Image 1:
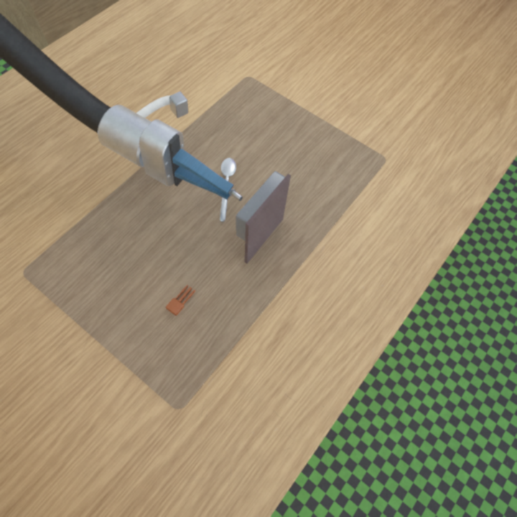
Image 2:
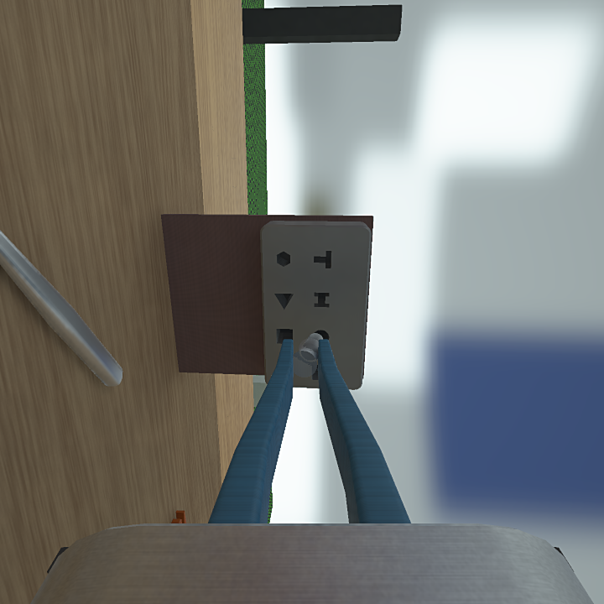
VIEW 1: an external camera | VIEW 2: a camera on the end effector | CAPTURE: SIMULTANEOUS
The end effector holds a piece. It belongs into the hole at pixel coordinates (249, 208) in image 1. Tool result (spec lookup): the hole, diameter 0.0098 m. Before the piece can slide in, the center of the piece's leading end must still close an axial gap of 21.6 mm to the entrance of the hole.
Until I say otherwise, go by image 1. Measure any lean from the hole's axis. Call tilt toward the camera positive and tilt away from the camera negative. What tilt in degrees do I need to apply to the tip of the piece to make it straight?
-10°
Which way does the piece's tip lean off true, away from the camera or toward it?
Toward
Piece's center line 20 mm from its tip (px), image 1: (231, 191)
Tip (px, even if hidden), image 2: (315, 340)
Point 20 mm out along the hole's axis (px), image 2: (320, 352)
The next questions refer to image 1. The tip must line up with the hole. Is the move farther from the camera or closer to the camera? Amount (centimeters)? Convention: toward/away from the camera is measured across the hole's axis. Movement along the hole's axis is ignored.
Closer, 0.59 cm
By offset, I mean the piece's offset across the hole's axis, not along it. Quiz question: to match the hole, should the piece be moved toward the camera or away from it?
Toward it
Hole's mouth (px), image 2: (320, 337)
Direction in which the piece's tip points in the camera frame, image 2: [0.18, -0.17, 0.97]
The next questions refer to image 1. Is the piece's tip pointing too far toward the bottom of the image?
Yes
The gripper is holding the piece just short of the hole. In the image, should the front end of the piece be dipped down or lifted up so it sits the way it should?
up
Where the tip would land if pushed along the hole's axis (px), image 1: (252, 206)
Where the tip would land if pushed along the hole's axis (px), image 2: (316, 325)
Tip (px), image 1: (240, 198)
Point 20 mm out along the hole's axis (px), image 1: (238, 201)
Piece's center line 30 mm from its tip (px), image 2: (306, 358)
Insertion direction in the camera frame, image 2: [0.06, -0.31, 0.95]
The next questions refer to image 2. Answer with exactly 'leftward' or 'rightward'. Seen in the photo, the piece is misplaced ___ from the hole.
leftward
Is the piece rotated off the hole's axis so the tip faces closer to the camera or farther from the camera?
Farther
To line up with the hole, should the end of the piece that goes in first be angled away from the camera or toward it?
toward
